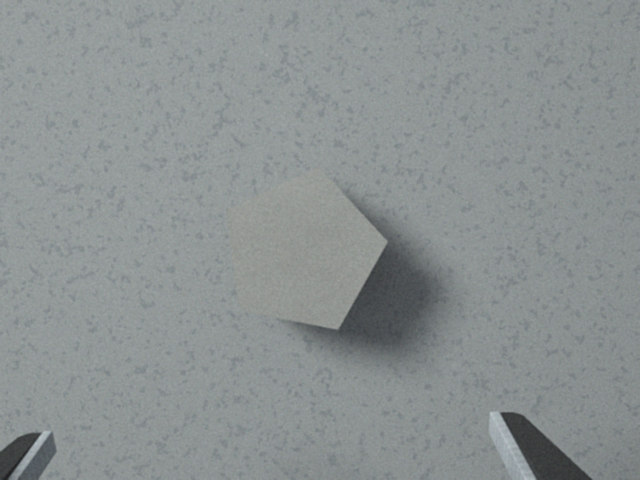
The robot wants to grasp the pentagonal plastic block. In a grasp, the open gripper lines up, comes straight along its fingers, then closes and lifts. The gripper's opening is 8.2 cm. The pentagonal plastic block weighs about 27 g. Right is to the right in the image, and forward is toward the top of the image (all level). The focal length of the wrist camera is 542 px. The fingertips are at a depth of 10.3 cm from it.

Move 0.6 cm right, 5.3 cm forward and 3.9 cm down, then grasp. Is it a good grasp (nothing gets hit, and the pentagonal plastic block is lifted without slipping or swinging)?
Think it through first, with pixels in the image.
Open fingertips: (148, 175) and (467, 162)
Their height above the table: 2.2 cm
Way in: clear.
The fingers overlap it by 0.6 cm from their tips.
They meet a corner or a slope.
That's too steep for friction to hold.
Answer: No

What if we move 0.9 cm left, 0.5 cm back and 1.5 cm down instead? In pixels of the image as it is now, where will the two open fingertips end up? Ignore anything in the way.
(46, 434) and (425, 418)

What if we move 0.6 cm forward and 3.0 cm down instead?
(114, 364) and (450, 350)

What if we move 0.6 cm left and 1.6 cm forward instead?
(22, 354) and (458, 335)

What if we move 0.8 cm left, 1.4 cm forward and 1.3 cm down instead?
(45, 349) and (433, 332)

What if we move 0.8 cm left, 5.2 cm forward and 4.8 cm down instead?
(108, 180) and (408, 168)

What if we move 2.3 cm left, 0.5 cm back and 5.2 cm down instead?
(62, 381) and (350, 369)
